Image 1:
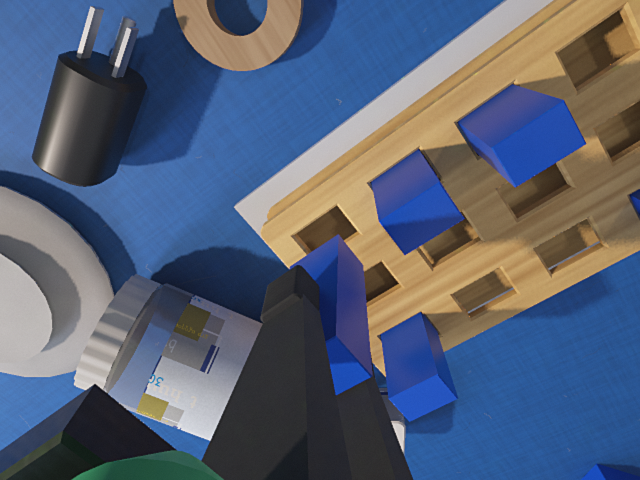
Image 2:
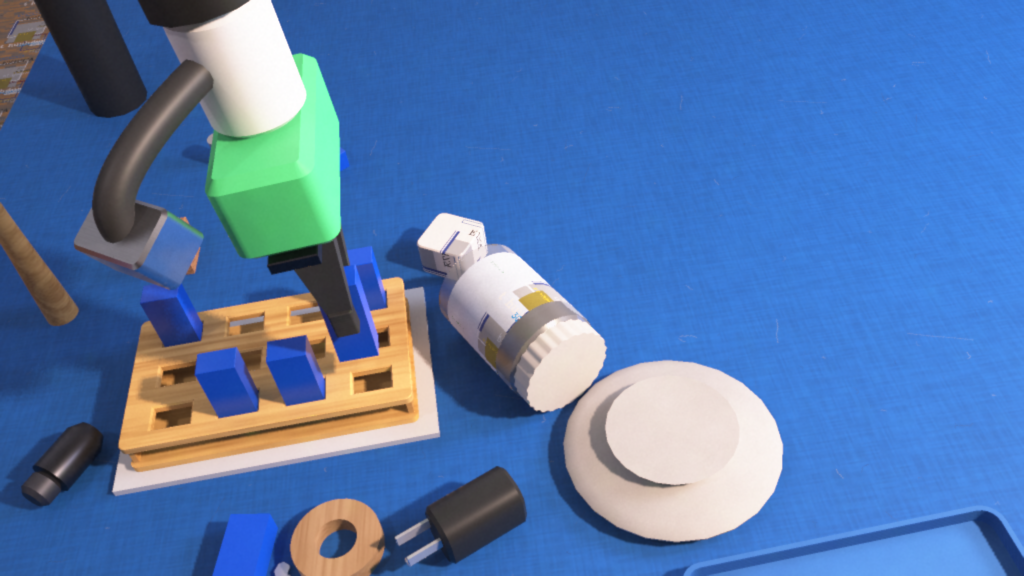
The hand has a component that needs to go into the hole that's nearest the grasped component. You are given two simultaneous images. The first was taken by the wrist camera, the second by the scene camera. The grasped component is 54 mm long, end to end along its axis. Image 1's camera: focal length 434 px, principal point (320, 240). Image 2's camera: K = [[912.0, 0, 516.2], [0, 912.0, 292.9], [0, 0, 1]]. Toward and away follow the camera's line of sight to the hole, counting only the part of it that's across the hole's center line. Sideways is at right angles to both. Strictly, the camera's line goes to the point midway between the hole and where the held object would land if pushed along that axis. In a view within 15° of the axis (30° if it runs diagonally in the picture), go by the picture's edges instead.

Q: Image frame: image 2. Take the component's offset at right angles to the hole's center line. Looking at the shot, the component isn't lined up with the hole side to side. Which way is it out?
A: Left

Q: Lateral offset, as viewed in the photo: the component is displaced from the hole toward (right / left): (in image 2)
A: Left
